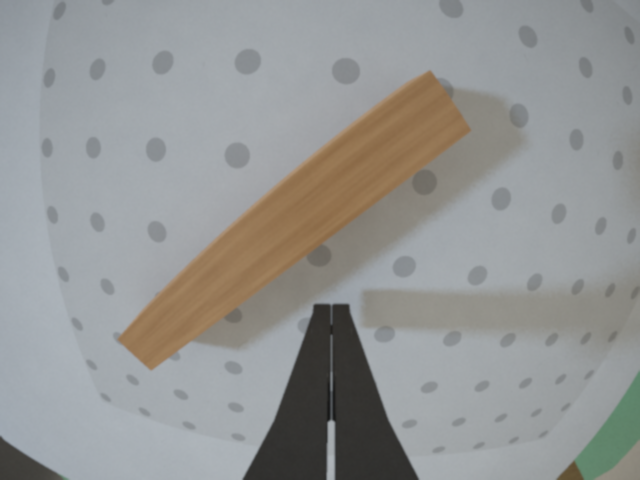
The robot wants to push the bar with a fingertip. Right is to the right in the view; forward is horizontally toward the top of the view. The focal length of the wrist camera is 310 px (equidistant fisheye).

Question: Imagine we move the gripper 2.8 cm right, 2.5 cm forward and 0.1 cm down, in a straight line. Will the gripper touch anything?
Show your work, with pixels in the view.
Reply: Path of the gripper's tip: (331, 323) to (404, 270)
Height above the table: 1.4 cm to 1.3 cm
Nothing is in the way.
Answer: No
